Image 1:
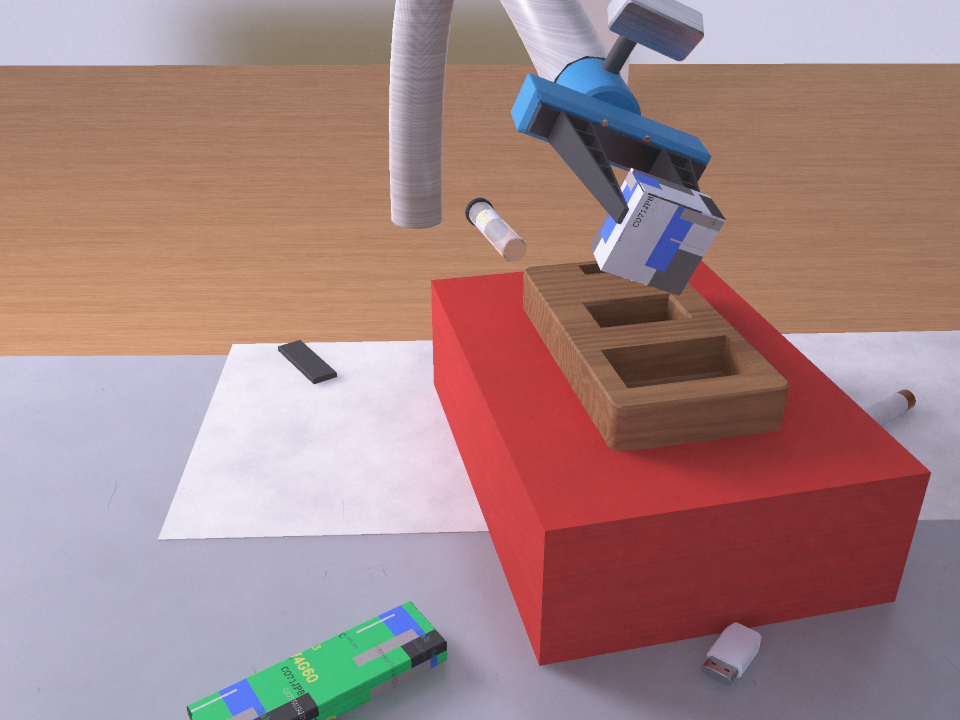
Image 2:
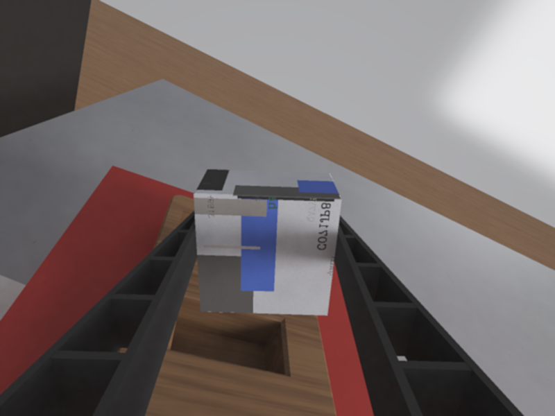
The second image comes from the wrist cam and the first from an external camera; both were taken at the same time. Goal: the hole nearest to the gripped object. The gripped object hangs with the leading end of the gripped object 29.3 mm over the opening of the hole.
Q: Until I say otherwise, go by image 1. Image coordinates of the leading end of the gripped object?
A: (634, 270)

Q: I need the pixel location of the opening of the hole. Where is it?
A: (636, 310)

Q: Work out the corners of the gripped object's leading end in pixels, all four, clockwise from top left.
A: (589, 245), (665, 270), (679, 295), (600, 270)

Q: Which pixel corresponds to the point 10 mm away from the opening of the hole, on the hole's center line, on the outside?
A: (637, 295)

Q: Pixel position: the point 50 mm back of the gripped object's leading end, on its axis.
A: (673, 202)

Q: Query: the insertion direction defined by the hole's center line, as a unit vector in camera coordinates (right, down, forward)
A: [0.00, 0.87, 0.49]

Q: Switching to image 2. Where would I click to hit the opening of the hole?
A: (233, 331)

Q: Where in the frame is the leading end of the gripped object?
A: (264, 292)

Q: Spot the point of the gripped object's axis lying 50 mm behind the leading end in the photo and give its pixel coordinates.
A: (267, 196)

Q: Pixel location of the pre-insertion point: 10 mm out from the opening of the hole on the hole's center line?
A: (240, 319)

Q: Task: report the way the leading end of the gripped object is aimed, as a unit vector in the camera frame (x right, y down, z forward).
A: [-0.03, 0.91, 0.41]

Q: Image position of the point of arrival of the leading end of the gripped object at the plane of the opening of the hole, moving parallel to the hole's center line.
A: (242, 330)

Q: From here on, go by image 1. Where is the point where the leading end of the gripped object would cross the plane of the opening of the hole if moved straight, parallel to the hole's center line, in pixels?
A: (630, 312)

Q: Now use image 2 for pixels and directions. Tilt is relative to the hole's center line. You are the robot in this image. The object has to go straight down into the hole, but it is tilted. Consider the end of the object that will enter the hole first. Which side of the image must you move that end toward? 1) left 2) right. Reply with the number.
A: 1

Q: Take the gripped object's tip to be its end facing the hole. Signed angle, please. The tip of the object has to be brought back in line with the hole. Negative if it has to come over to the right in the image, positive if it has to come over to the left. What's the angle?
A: 23°

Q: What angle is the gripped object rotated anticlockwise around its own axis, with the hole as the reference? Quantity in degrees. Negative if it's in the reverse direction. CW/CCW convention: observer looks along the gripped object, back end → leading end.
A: -5

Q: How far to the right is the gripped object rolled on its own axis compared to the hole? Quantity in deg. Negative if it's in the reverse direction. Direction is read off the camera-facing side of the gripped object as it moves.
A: -5

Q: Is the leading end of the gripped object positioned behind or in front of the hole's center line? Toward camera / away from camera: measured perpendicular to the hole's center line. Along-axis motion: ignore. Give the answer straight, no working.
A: Behind
